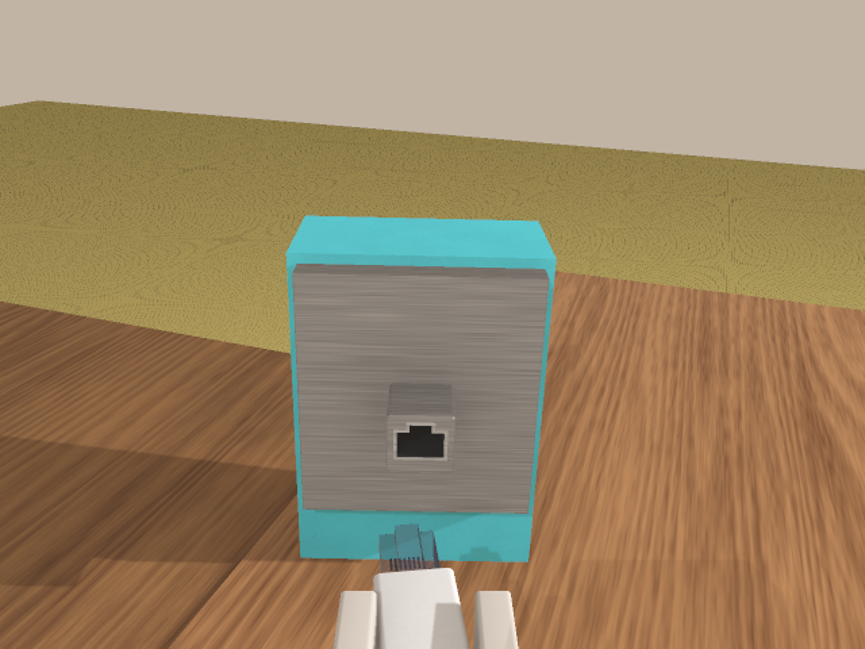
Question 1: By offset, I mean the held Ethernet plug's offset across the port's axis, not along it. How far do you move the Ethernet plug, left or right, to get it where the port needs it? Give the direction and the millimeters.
3 mm right
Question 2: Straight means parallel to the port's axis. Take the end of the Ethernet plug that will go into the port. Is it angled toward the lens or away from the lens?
Toward the lens
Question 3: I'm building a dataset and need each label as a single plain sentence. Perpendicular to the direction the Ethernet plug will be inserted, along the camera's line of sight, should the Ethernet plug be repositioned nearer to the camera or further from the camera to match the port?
It should be repositioned nearer to the camera.
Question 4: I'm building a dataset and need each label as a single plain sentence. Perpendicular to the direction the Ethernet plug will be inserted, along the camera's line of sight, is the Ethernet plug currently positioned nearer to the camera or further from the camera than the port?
It is positioned further from the camera.
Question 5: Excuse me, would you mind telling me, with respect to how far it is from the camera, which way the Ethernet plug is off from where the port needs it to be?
Too far from the camera
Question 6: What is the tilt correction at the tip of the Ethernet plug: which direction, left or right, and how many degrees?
Right, 6.8°
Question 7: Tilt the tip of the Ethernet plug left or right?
Right
